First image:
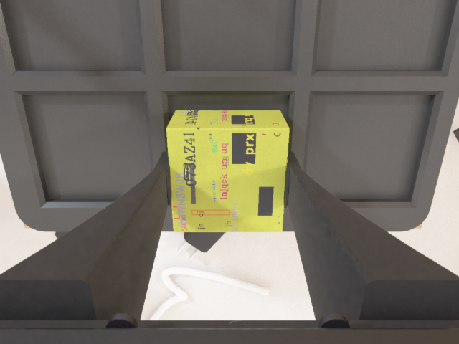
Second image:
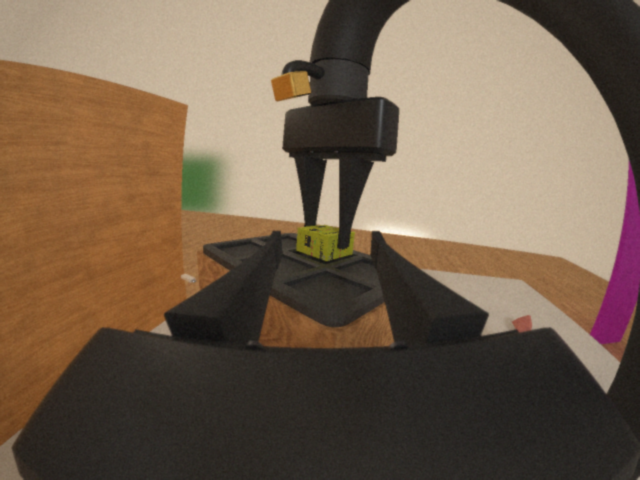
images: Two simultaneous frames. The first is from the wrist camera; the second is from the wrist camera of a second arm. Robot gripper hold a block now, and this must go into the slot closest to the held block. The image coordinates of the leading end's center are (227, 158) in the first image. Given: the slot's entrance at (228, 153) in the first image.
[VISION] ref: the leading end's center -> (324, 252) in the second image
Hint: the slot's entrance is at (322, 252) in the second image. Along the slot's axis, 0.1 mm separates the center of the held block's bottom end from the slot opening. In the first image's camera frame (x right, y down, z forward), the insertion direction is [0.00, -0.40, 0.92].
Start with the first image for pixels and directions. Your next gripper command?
It's lined up and straight, so guide it straight in.
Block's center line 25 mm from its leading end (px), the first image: (227, 182)
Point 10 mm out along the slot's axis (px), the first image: (228, 161)
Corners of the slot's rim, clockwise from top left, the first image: (166, 95), (290, 95), (283, 204), (173, 204)
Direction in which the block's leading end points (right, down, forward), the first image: [0.00, -0.40, 0.92]
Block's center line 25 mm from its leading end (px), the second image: (326, 230)
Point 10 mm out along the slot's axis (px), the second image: (323, 244)
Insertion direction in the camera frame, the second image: [-0.09, 0.97, 0.23]
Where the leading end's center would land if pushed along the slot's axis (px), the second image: (324, 252)
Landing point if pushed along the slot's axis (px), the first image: (227, 158)
